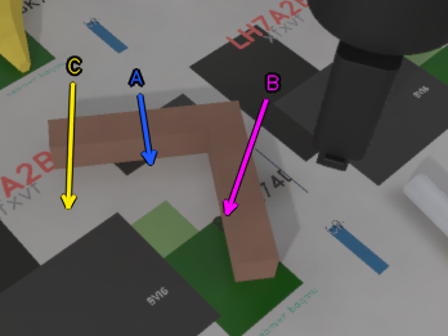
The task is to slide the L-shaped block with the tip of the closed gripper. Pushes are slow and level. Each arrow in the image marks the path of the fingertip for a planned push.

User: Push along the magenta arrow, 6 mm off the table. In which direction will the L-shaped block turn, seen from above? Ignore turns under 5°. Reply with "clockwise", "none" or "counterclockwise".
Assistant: clockwise
